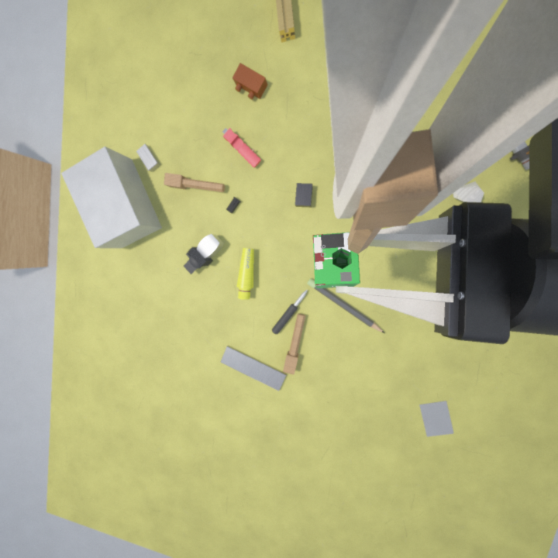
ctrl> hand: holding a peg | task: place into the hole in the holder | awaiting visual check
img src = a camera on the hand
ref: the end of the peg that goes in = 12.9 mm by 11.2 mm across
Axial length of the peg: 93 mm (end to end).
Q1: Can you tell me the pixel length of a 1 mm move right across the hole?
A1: 1.7

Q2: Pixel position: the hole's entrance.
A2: (341, 258)

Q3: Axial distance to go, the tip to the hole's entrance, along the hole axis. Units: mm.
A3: Can't tell exactly from nearly end-on: probably 0 to 13 mm. A side view would help.

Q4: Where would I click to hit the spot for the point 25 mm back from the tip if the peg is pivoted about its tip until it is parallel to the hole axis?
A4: (362, 232)

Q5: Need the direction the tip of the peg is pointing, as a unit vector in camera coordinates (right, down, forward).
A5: [0.18, 0.09, 0.98]

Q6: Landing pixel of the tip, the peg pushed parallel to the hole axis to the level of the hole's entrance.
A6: (356, 243)

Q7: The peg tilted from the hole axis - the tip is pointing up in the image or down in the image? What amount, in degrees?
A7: 0.0°

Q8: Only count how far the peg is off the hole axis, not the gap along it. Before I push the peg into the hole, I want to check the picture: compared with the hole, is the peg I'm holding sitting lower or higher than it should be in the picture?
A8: higher

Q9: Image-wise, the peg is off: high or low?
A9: High

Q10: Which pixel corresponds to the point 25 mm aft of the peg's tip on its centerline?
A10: (362, 232)

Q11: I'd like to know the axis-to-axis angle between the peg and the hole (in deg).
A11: 0.0
